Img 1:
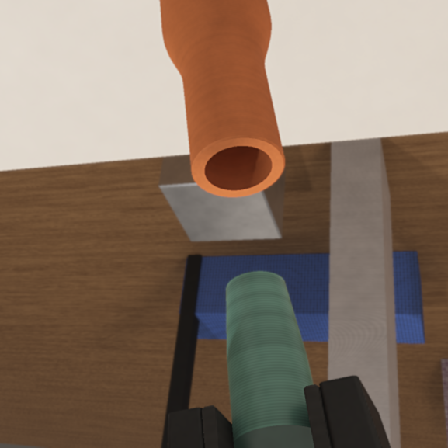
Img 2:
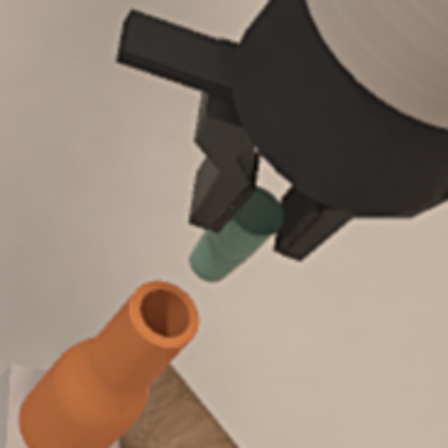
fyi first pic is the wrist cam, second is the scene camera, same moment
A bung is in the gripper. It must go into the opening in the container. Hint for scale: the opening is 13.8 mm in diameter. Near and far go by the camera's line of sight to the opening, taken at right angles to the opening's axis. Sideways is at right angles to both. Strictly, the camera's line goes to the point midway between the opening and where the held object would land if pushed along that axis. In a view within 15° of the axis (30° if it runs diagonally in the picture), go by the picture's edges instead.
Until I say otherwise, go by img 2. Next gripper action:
It's lined up and straight, so guide it straight in.
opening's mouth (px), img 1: (238, 168)
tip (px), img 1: (255, 287)
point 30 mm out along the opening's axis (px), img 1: (257, 296)
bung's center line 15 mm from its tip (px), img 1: (267, 365)
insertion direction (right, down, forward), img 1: [0.00, -0.75, 0.67]
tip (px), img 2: (208, 263)
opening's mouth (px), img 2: (165, 313)
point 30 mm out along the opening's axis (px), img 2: (212, 260)
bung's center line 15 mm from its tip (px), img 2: (234, 235)
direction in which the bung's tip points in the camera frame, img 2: [-0.25, 0.42, 0.87]
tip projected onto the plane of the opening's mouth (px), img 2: (164, 313)
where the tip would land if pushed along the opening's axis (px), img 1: (237, 169)
